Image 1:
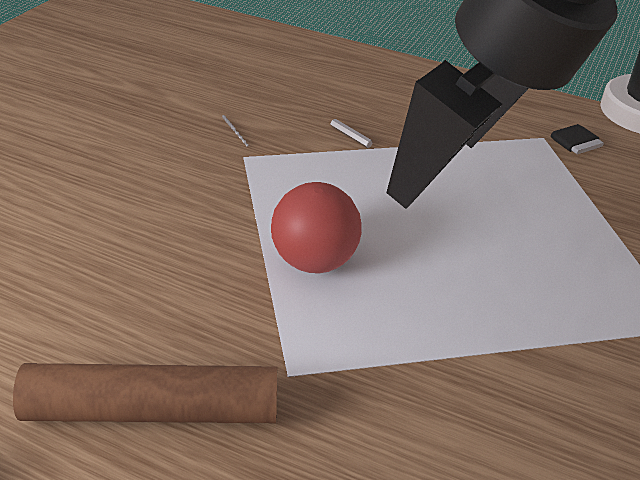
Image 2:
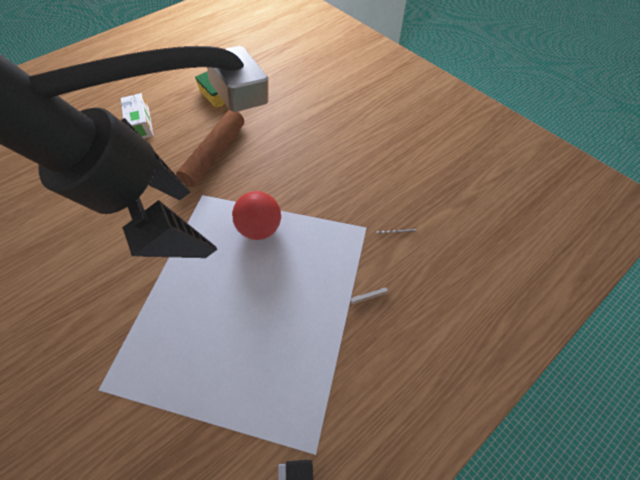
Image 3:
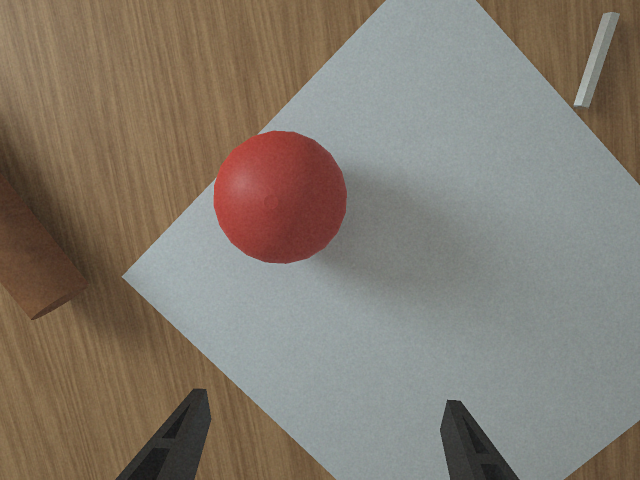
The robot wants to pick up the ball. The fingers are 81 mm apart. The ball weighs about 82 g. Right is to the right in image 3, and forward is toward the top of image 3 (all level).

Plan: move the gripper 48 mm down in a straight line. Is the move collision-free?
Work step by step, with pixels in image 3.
Path of the gripper's tip: (325, 409) to (327, 351)
Height above the table: 99 mm to 51 mm
Nothing is in the way.
Answer: Yes
